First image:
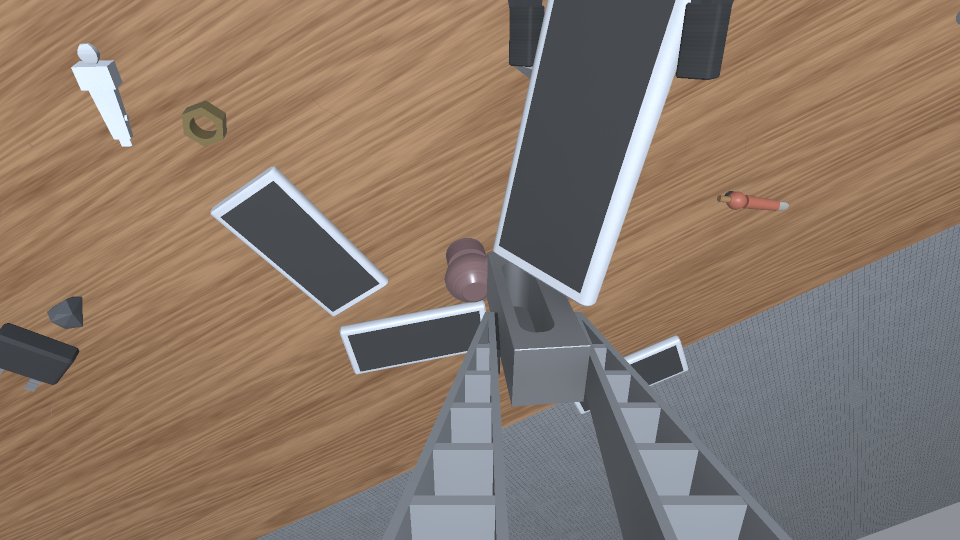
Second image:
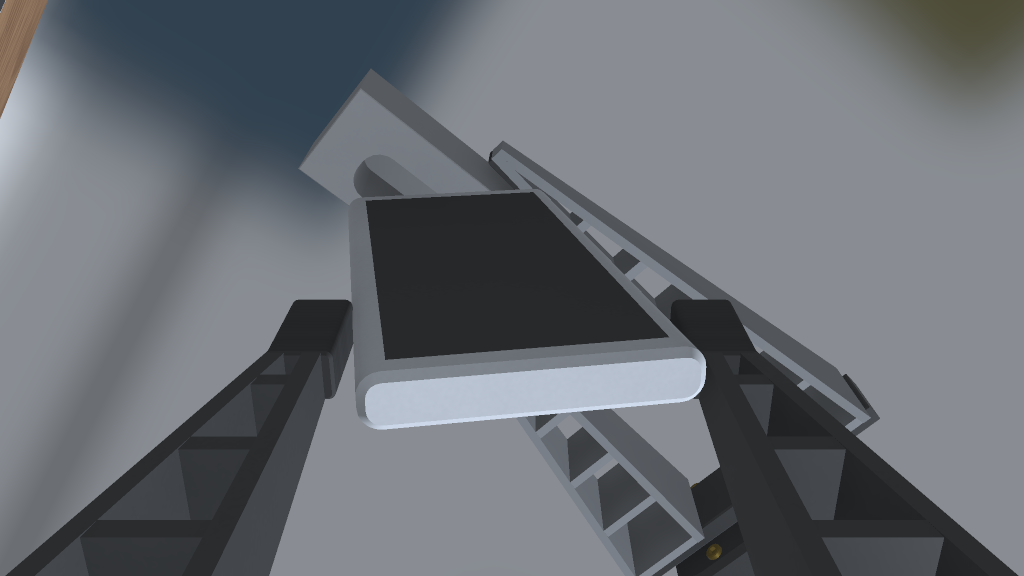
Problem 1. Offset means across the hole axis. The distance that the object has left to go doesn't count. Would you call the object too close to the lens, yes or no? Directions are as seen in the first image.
No
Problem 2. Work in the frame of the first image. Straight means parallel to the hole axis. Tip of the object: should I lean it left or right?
Right.
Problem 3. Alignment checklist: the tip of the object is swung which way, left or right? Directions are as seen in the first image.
left
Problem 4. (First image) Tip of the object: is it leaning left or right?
Left.
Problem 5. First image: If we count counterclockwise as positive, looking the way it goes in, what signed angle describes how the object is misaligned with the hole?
40°
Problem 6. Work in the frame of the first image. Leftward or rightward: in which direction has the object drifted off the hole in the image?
Rightward
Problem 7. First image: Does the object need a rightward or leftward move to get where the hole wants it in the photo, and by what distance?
Leftward, 6 mm
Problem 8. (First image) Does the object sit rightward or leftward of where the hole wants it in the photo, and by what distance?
Rightward, 6 mm
